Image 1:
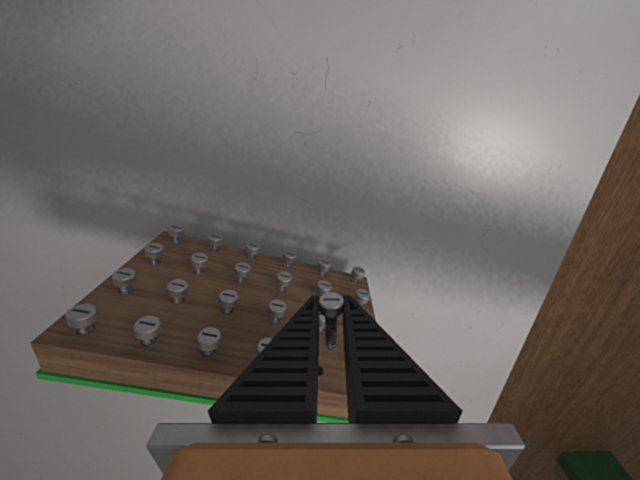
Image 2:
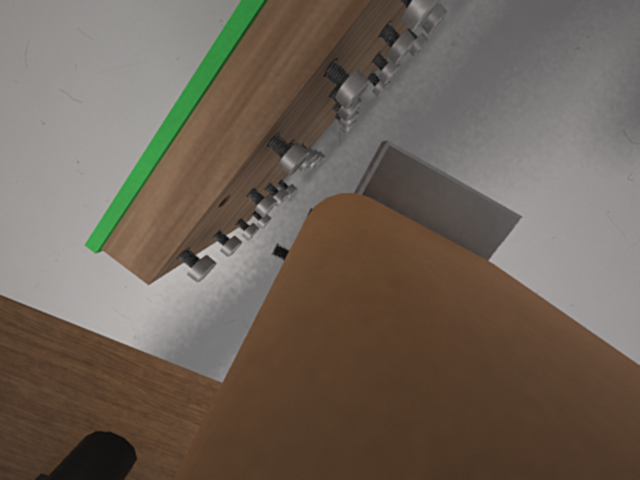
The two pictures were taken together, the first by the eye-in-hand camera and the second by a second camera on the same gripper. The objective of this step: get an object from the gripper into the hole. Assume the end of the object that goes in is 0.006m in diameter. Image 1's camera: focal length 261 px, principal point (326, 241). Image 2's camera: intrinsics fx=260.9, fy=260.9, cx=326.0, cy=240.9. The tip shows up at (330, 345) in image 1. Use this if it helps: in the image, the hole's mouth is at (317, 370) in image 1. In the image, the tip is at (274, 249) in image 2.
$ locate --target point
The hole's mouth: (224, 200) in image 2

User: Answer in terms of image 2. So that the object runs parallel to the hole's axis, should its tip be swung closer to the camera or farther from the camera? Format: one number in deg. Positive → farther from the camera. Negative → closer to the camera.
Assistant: -5
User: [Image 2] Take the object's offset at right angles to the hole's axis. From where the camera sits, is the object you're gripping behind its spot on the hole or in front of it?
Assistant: In front
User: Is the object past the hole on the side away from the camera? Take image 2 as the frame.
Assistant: No
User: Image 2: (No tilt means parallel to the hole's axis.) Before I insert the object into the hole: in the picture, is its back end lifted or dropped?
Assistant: Lifted
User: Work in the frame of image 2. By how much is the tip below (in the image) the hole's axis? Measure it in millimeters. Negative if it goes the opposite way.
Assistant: 2
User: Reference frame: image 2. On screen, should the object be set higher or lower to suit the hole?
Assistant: higher
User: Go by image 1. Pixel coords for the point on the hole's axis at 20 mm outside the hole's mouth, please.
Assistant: (327, 347)
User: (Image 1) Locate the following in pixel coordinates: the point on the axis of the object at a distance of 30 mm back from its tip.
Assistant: (331, 300)
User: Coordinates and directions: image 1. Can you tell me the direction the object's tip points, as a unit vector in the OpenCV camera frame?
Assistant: [0.00, 0.88, 0.47]
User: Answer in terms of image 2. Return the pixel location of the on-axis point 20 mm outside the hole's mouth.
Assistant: (263, 234)
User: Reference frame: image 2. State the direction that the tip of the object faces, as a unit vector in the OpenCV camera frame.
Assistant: [-0.89, -0.45, -0.11]
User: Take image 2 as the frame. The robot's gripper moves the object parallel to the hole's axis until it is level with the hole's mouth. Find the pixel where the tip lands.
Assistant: (220, 202)
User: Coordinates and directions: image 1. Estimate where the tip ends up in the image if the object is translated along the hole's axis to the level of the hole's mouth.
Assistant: (317, 377)
